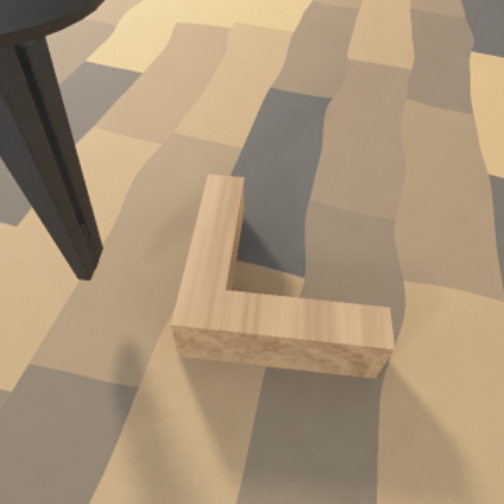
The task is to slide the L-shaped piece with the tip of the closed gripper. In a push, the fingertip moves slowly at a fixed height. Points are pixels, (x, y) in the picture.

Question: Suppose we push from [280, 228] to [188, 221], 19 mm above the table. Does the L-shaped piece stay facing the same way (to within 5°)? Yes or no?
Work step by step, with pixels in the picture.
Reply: In the picture, it goes mostly left.
The center of mass is at [249, 290]. Projected to the push's height, it's at [249, 281].
The push's line passes above the center of mass.
Pushing left, above the center of mass, turns it counterclockwise.
Answer: No
